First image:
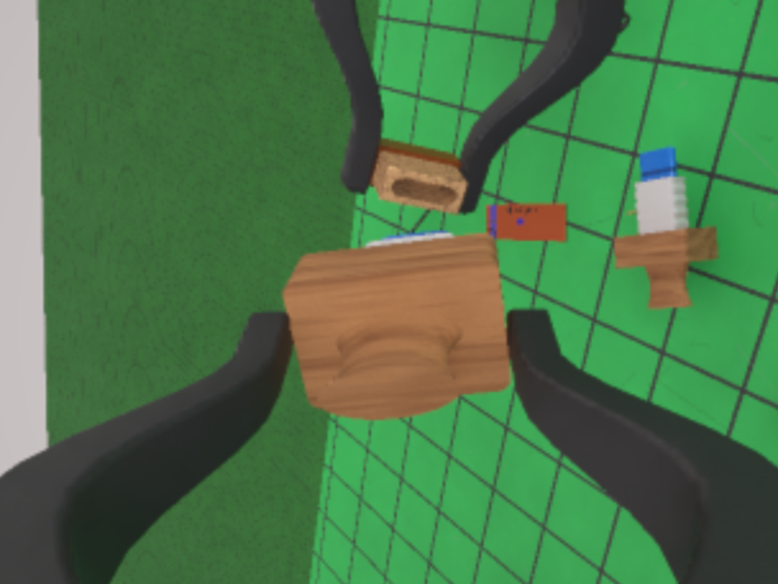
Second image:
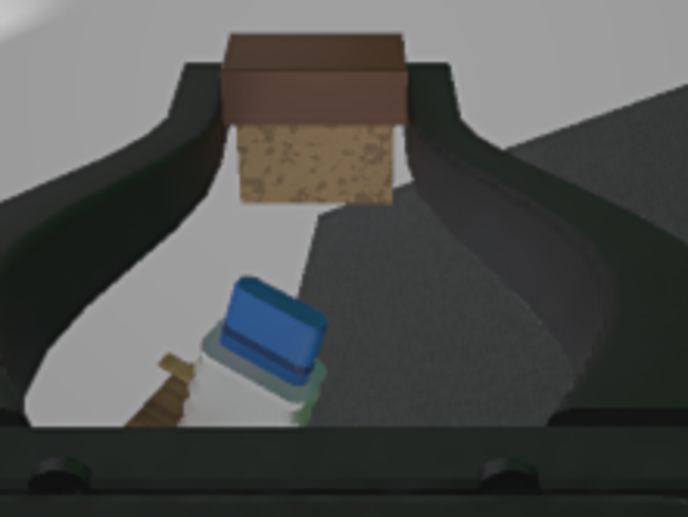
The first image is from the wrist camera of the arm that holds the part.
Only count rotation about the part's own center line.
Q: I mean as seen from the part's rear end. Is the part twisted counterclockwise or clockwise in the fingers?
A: Counterclockwise
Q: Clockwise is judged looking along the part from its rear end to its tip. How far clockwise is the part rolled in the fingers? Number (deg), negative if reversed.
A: -8
